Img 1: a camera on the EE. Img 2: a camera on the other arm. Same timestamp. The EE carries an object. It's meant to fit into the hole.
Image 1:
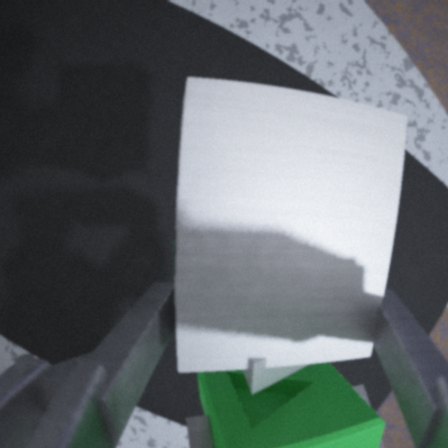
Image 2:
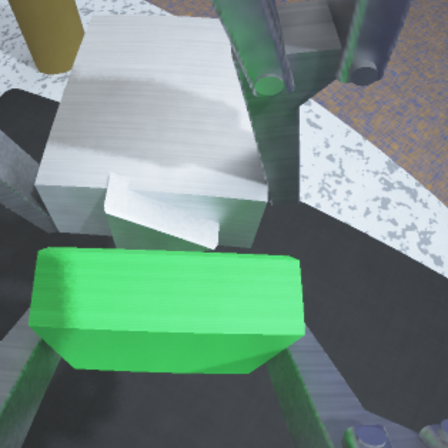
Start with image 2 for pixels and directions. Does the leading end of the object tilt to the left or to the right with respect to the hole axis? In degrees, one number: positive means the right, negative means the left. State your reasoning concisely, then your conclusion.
Leading end at [146, 243]
50 mm back along its center line: [168, 97]
If it were straight, that would be at [154, 96]
The difference has a component of 13.1 px to the right
At about 3.27 px/mm, that's 13.1 / 3.27 = 4.0 mm
Its back end leans asin(4.0 / 50) = 5° that way, so its leading end points to the left
=> -5
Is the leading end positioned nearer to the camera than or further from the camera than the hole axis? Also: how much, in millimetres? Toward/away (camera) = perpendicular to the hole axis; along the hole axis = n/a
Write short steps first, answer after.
Image 2: leading end at [146, 243], hole at [144, 293]
Image 1: leading end at [267, 364], hole at [264, 391]
Let g be the gap along the axis, d the offset away from image 2's camera, and s the offset to the right in image 2
s ≈ 0.1 mm
In image 2 it looks 12.4 mm out along the axis: 0.95 g - 0.32 d = 12.4
In image 1 it looks 8.4 mm out along the axis: 0.79 g + 0.58 d + 0.21 s = 8.4
Solving: g = 12.3 mm, d = -2.3 mm
=> Nearer, 2.3 mm
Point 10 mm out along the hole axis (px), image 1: [264, 366]
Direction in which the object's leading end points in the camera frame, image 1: [-0.08, 0.96, 0.28]
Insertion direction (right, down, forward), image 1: [-0.01, 0.95, 0.30]
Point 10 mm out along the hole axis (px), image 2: [145, 255]
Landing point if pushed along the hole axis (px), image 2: [144, 290]
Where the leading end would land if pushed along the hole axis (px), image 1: [267, 395]
